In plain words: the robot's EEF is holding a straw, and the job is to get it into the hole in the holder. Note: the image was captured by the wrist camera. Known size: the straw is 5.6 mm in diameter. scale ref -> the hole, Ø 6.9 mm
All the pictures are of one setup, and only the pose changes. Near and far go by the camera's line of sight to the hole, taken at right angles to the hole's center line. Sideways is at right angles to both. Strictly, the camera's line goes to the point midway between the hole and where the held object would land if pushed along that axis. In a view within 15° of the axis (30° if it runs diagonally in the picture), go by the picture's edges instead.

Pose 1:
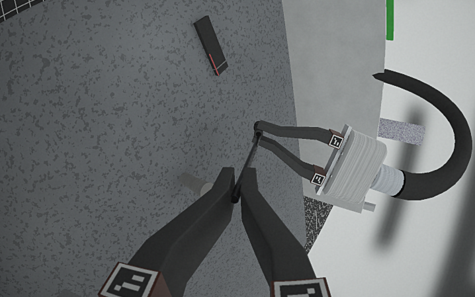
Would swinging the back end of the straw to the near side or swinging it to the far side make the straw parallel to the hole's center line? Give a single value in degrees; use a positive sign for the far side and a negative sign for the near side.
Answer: 4
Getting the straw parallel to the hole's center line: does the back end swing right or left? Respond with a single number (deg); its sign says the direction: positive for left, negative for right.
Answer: -4
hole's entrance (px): x=258, y=134
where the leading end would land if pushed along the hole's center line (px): x=258, y=136
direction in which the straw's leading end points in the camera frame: [0.04, -0.13, 0.99]

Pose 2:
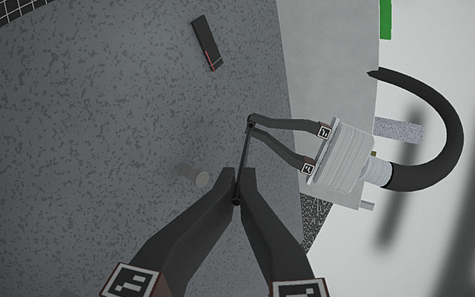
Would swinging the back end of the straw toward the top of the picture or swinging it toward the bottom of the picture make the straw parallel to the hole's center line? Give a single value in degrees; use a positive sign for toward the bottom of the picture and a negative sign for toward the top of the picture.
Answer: 0
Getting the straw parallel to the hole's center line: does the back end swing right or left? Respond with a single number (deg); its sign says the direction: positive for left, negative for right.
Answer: 0
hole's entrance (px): x=250, y=125
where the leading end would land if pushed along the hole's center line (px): x=250, y=124
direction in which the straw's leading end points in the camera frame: [-0.04, -0.21, 0.98]

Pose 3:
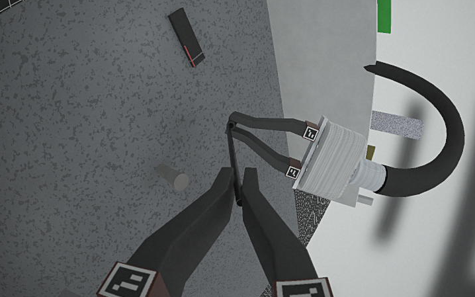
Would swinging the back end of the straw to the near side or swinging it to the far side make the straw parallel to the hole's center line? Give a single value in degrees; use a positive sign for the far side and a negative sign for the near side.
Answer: 5
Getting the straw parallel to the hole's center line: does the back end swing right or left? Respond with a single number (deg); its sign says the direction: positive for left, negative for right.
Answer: 9
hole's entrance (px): x=231, y=125
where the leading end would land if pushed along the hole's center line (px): x=229, y=125
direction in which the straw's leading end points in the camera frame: [-0.21, -0.23, 0.95]

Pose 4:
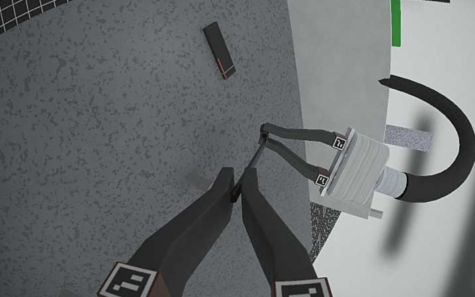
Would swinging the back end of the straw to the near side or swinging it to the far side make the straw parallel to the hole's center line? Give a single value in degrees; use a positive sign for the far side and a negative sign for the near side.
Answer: 3
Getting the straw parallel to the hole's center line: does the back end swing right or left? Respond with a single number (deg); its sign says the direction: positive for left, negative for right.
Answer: -6
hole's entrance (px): x=264, y=135
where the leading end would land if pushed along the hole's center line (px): x=266, y=136
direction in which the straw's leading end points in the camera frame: [0.10, -0.11, 0.99]

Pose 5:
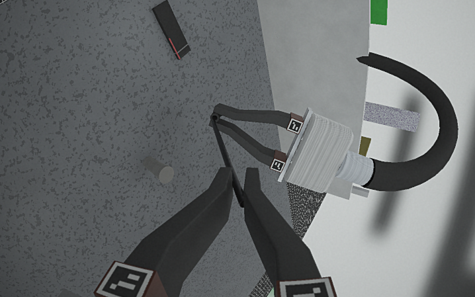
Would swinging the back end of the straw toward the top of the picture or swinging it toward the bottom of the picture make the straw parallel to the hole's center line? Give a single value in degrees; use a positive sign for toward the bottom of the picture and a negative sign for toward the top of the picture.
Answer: -1
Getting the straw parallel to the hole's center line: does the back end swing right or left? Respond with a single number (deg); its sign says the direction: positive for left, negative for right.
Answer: 17
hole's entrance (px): x=214, y=117
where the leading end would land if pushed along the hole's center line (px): x=215, y=119
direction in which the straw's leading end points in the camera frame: [-0.33, -0.28, 0.90]

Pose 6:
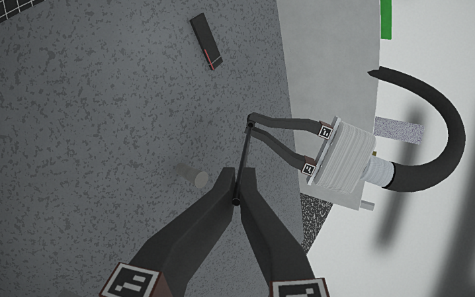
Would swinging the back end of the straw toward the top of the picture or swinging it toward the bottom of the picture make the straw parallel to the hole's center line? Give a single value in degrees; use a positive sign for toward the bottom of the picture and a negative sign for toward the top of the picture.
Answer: 0
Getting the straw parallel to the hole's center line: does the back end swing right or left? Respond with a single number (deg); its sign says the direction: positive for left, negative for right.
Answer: 0
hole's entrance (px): x=250, y=125
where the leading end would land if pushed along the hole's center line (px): x=250, y=125
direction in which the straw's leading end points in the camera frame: [-0.04, -0.21, 0.98]

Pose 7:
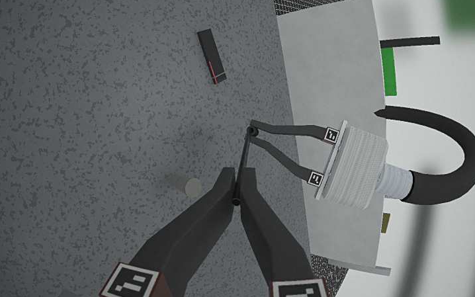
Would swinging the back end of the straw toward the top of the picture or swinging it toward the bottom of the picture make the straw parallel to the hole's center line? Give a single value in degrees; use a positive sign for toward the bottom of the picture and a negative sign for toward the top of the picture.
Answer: -18
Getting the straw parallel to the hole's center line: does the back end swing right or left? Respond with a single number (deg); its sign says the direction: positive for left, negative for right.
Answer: 2
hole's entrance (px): x=251, y=130
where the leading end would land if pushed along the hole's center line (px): x=250, y=130
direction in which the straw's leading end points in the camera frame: [-0.04, -0.21, 0.98]

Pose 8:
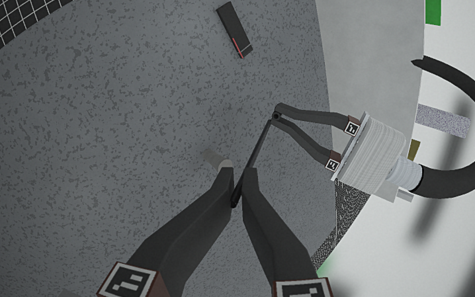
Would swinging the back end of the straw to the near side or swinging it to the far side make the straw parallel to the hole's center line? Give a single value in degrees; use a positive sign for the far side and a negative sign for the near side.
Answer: 1
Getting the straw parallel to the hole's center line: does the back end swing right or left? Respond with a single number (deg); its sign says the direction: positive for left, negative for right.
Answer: 2
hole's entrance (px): x=275, y=116
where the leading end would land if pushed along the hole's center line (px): x=273, y=115
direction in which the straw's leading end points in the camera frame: [0.13, -0.28, 0.95]
